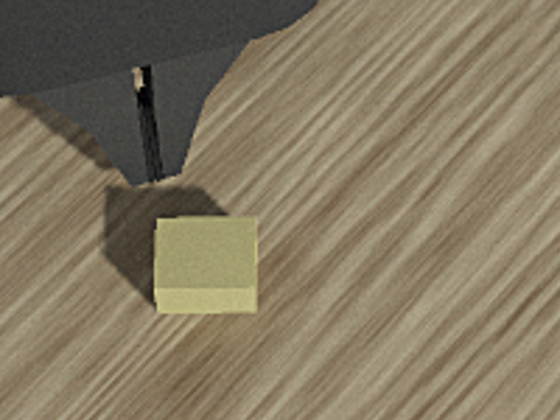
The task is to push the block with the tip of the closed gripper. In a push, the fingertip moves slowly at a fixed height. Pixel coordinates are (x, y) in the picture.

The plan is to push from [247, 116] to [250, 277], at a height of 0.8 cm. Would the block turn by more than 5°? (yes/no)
yes
